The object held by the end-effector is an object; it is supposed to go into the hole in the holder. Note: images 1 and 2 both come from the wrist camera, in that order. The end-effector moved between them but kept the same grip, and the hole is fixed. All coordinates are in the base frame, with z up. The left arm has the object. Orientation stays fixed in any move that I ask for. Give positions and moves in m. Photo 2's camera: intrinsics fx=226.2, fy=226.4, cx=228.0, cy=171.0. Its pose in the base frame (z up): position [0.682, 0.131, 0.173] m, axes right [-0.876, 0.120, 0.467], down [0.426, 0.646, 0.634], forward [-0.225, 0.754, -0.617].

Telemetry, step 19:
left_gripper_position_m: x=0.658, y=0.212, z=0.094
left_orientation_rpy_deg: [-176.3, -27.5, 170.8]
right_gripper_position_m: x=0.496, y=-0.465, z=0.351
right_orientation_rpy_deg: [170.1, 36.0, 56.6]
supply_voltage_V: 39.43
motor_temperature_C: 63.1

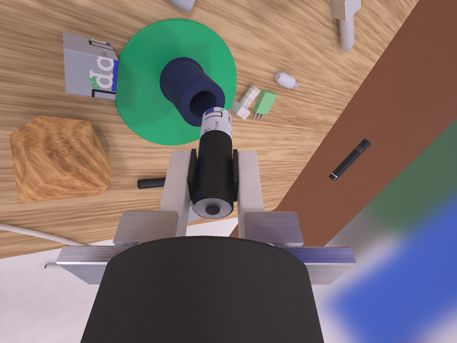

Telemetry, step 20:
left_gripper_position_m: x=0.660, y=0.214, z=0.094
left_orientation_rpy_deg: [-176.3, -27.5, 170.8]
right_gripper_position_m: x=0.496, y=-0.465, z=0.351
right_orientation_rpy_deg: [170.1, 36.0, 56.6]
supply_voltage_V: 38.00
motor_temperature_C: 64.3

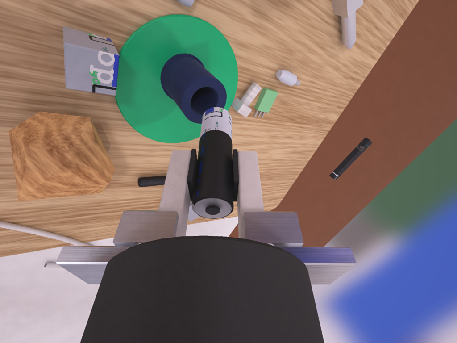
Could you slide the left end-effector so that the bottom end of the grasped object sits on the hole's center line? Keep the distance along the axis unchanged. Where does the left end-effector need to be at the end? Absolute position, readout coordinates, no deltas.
x=0.660, y=0.210, z=0.094

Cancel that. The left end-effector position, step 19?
x=0.658, y=0.212, z=0.094

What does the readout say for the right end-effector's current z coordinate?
0.351 m
